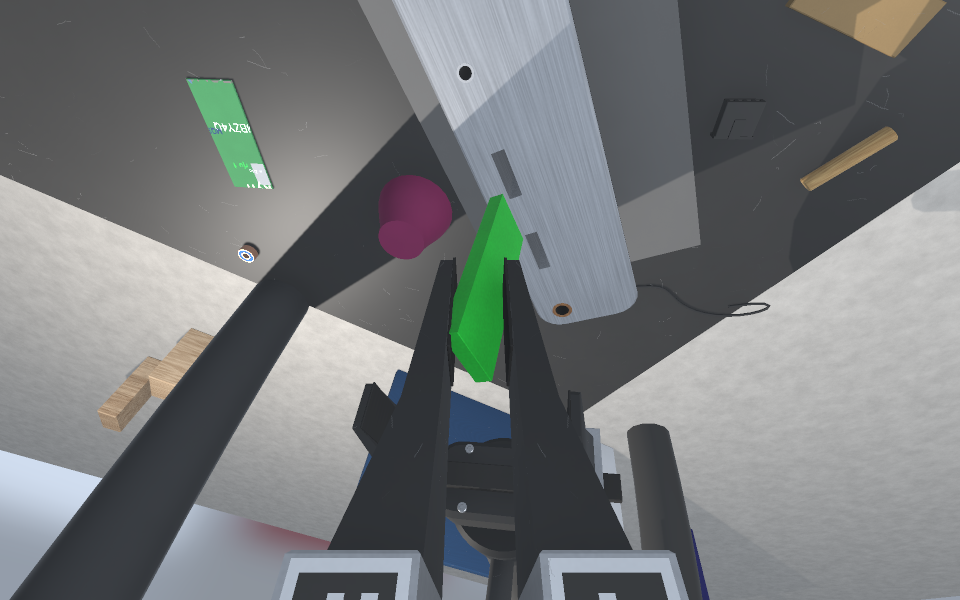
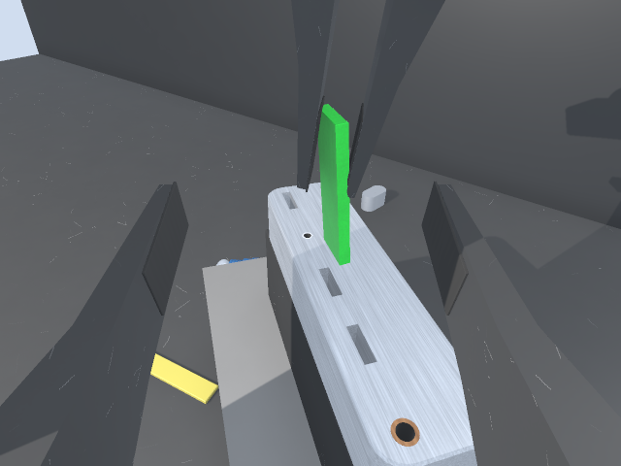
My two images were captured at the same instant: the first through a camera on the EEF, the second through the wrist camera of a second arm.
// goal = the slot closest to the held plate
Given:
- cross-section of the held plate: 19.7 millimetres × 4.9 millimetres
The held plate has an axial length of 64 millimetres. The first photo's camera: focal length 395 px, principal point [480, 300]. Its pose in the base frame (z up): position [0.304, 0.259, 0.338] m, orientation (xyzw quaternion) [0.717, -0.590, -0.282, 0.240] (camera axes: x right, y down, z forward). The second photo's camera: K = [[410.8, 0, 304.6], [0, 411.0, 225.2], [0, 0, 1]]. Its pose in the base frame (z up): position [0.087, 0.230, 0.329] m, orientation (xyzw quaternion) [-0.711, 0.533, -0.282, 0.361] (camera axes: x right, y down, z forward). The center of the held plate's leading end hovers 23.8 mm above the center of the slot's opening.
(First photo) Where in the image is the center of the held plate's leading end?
[507, 218]

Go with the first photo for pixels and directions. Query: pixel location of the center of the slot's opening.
[507, 175]

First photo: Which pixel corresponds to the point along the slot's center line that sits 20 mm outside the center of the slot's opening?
[503, 200]

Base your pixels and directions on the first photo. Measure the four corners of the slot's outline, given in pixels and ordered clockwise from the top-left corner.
[490, 154], [504, 149], [522, 195], [509, 199]

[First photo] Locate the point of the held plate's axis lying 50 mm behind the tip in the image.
[478, 319]

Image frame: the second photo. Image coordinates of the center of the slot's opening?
[330, 281]

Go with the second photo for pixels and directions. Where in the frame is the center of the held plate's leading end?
[336, 250]

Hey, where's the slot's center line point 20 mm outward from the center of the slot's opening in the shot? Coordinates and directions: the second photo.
[332, 249]

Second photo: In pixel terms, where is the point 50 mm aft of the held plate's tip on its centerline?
[332, 149]

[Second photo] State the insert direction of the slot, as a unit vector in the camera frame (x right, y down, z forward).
[-0.02, 0.81, 0.58]

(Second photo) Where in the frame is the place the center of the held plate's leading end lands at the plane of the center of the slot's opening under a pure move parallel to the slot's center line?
[333, 289]

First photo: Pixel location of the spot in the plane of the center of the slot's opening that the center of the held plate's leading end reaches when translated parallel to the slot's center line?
[511, 187]

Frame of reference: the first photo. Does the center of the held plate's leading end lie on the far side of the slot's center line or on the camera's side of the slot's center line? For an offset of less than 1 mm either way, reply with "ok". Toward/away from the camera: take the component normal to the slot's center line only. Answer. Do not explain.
Far side

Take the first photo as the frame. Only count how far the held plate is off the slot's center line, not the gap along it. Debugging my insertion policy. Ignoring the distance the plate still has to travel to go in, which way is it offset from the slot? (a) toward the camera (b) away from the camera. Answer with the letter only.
b

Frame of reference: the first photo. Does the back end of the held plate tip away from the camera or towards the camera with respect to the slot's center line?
Away

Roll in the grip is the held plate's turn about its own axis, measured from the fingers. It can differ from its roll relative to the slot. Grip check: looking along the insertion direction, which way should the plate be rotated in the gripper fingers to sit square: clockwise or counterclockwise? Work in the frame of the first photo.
Clockwise

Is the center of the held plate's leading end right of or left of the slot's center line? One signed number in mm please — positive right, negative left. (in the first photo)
2

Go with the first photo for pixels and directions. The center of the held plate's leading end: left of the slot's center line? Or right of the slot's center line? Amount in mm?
Right, 2 mm

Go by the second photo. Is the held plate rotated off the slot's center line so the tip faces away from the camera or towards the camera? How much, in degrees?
Away, 1.9 degrees
